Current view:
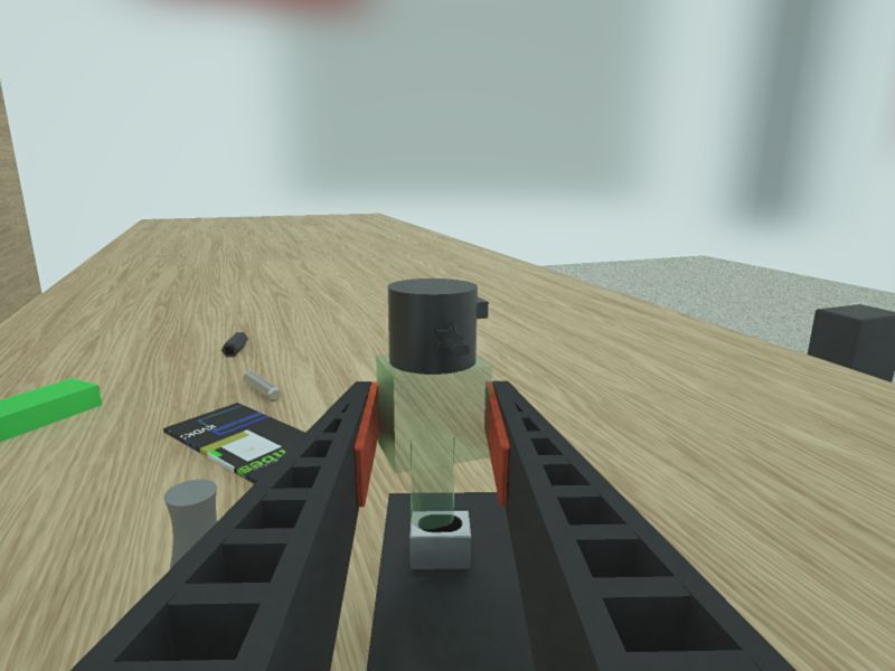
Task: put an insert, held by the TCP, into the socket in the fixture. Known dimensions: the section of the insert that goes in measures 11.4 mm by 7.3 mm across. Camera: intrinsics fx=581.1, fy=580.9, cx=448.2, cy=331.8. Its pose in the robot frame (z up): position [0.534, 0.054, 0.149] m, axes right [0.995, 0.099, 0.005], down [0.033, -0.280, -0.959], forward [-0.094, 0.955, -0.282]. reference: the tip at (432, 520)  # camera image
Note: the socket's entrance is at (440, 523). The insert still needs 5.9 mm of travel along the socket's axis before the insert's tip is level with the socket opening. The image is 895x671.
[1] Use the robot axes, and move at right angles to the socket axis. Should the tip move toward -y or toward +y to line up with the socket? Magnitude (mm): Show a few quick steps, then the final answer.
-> Move to the right ≈ 2.0 mm, along [0.99, 0.12, 0.00]
Move away from the viewer ≈ 7.4 mm, along [-0.12, 0.99, 0.00]
y: 2.0 × 0.12 + 7.4 × 0.99 = 7.6 mm
Answer: +y, 7.6 mm
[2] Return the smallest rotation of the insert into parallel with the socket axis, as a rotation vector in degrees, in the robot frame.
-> [2, 0, 0]
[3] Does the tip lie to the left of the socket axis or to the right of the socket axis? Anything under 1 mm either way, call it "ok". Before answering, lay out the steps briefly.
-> Tip at (432, 520), socket at (440, 523)
Gap along the axis ≈ 5.9 mm
Pushed straight in, it lands at (432, 539)
Its miss has a component of 7.5 px to the left
Scale that way ≈ 3.66 px/mm
Offset = 7.5 / 3.66 = 2.0 mm
Answer: Left
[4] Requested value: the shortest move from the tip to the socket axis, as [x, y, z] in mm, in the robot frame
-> [1.1, 7.6, 0.0]
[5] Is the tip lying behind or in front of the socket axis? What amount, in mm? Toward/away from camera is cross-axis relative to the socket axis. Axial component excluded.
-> In front, 7.4 mm
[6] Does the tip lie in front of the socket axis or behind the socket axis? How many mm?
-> In front, 7.4 mm
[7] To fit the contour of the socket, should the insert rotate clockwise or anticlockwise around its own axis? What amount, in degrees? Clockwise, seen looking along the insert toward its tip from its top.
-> Clockwise, 19°
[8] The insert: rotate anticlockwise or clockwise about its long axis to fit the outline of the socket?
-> Clockwise
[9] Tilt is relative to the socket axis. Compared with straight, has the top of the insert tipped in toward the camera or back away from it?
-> It has tipped 2 degrees back away from the camera.
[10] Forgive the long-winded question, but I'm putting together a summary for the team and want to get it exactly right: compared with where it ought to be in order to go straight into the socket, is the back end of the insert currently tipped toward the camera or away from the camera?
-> Away
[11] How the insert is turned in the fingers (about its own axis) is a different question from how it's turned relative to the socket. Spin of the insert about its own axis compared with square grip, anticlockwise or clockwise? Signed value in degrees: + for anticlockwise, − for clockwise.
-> 19
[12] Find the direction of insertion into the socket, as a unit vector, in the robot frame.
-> [0.00, 0.00, -1.00]
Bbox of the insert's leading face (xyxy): [412, 511, 452, 529]
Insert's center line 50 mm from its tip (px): (432, 338)
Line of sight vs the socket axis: 55°
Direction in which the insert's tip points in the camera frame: [-0.01, 0.97, 0.26]
